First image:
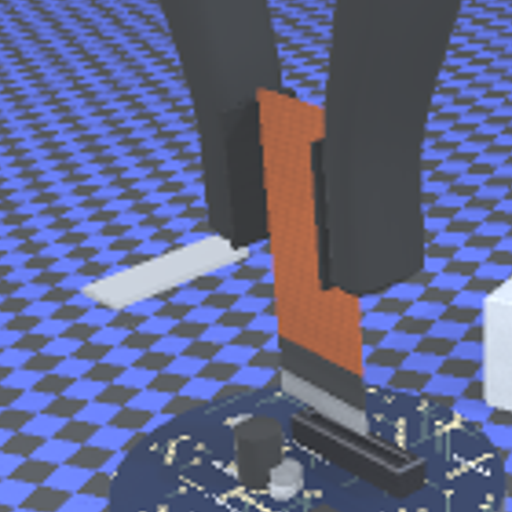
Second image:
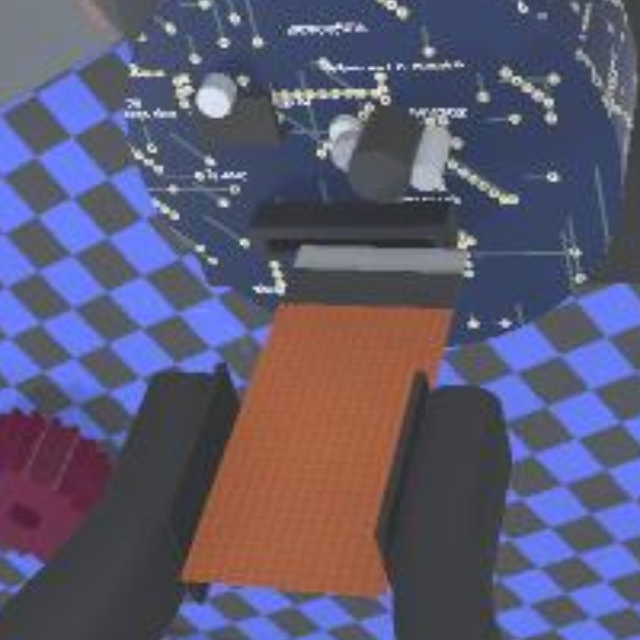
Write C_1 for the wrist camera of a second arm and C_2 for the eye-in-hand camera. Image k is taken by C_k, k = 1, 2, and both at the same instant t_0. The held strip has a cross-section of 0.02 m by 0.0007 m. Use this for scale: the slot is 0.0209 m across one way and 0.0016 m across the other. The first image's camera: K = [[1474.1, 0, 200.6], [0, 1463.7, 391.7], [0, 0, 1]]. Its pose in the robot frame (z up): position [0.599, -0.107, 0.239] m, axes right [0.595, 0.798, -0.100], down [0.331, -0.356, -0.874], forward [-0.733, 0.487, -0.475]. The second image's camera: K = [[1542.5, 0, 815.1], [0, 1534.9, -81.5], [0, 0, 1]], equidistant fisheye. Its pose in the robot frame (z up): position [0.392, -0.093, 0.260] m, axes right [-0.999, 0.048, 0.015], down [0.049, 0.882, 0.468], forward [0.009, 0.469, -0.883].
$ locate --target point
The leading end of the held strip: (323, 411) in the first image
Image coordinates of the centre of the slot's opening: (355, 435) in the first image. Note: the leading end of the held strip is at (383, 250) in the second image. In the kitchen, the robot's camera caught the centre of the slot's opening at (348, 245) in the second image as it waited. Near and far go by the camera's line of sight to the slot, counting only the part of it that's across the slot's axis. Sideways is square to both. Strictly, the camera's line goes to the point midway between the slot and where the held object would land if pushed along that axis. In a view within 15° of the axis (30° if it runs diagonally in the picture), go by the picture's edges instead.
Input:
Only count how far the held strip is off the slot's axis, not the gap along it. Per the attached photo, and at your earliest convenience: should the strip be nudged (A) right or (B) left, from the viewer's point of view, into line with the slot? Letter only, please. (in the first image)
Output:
A
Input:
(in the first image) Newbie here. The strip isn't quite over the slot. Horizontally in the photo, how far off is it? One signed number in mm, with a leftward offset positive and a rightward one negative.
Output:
+4.7 mm
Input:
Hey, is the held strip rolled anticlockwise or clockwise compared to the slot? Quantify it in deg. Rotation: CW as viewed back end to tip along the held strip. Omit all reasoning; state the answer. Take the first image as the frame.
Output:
2 degrees clockwise
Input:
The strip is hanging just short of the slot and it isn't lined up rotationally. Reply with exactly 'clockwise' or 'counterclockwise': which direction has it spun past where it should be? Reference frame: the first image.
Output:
clockwise
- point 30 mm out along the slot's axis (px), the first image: (345, 255)
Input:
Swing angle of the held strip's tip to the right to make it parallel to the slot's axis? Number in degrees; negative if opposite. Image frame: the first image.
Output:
0
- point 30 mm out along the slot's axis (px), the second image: (286, 428)
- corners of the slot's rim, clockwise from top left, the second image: (265, 240), (432, 239), (434, 250), (268, 250)
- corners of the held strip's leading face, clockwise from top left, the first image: (282, 390), (286, 388), (366, 433), (363, 435)
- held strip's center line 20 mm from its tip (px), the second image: (345, 370)
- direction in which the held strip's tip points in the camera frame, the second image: [-0.02, -0.47, 0.88]
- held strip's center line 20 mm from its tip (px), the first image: (315, 294)
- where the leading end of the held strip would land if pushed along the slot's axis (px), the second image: (388, 234)
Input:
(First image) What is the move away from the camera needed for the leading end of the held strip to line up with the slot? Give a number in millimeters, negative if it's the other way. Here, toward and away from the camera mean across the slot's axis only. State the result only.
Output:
-3.0
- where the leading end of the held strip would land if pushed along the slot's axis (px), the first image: (324, 427)
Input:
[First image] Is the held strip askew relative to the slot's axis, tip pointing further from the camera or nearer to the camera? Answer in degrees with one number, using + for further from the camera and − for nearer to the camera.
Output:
0
